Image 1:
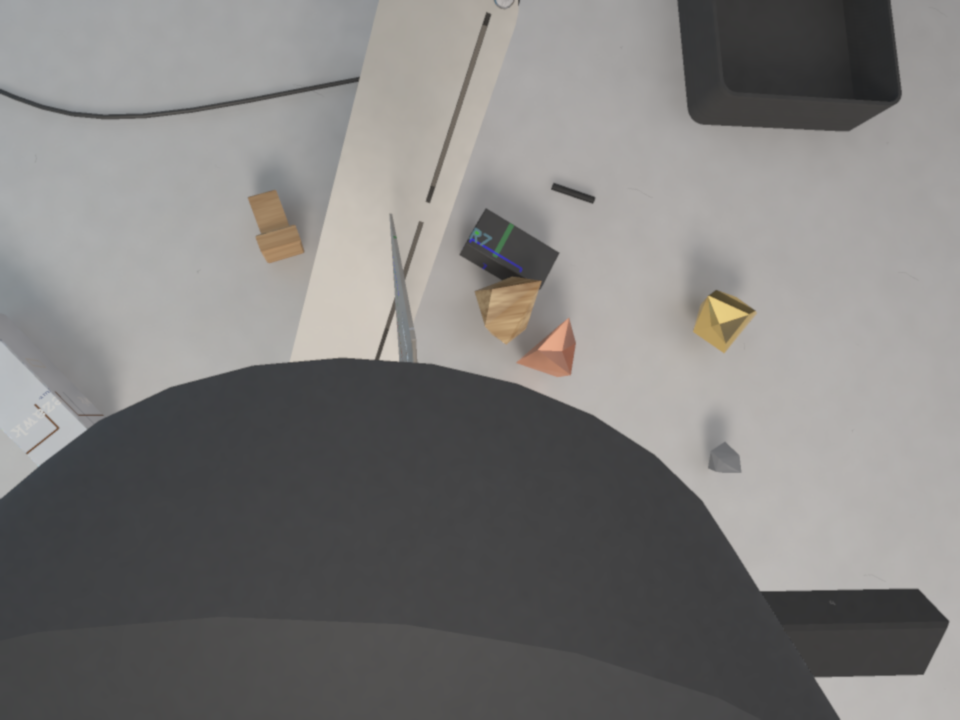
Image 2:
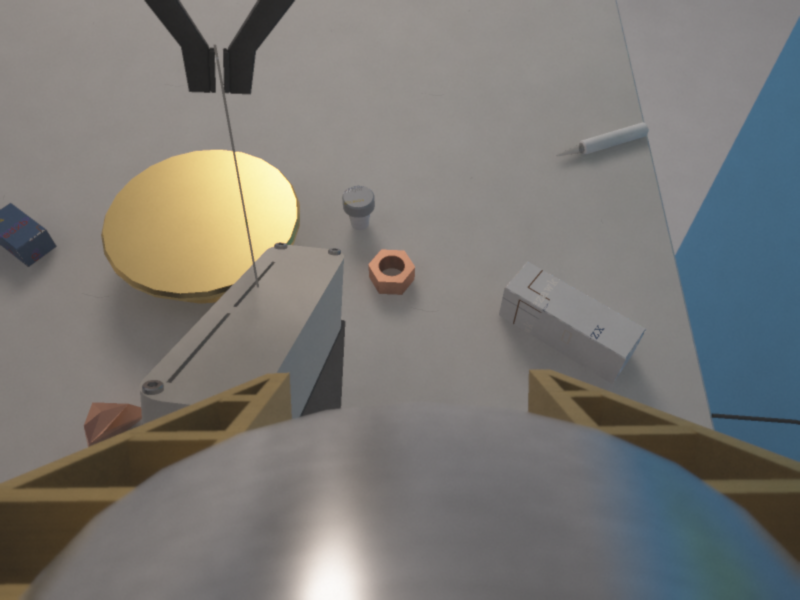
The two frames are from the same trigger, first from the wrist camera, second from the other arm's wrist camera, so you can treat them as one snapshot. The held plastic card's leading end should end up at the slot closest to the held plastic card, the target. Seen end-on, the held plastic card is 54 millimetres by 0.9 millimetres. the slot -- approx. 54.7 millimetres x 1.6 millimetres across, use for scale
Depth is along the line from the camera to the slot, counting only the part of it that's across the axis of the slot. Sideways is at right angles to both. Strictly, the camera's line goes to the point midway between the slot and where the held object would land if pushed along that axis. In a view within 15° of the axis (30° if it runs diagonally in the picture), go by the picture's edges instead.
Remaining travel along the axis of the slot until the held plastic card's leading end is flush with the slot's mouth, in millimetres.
8 mm
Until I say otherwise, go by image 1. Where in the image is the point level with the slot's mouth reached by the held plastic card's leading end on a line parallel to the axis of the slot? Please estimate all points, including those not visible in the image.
[398, 288]
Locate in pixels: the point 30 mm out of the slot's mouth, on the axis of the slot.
[386, 331]
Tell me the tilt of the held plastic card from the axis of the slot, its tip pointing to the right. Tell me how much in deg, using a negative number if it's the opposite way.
-10
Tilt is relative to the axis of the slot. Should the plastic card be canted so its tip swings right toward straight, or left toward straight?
Right
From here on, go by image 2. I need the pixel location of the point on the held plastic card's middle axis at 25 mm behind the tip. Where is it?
[244, 207]
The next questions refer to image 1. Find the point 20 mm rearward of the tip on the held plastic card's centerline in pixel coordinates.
[399, 321]
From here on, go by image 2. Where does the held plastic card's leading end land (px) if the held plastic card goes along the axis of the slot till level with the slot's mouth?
[254, 285]
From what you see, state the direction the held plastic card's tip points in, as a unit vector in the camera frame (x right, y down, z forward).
[0.09, 0.93, 0.36]
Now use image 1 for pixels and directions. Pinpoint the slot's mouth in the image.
[397, 297]
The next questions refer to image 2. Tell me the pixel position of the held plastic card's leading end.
[254, 267]
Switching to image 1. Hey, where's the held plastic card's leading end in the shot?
[396, 296]
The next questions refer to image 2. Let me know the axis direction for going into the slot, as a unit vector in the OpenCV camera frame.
[-0.08, 0.92, 0.37]
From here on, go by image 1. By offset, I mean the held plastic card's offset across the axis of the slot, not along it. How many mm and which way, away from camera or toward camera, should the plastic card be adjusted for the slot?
3 mm away from the camera.
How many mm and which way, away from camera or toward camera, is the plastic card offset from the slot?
3 mm toward the camera.
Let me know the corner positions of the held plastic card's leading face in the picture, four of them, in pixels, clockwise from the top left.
[389, 217], [392, 217], [401, 363], [399, 364]
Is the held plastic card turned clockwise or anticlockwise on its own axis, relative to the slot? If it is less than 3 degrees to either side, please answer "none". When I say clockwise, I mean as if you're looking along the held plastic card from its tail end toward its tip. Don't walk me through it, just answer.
anticlockwise
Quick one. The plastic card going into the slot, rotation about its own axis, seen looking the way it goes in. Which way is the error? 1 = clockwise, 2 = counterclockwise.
2
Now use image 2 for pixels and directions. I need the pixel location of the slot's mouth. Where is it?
[256, 282]
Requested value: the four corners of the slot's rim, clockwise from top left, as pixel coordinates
[271, 262], [275, 262], [237, 306], [233, 305]
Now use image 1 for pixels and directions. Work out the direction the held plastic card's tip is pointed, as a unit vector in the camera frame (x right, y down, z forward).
[-0.18, -0.49, 0.85]
